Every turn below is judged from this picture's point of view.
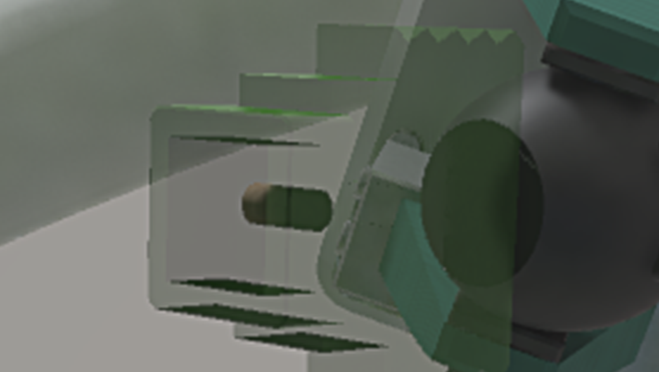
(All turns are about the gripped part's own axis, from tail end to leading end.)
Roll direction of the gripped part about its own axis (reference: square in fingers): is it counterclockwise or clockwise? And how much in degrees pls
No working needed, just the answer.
counterclockwise, 21 degrees
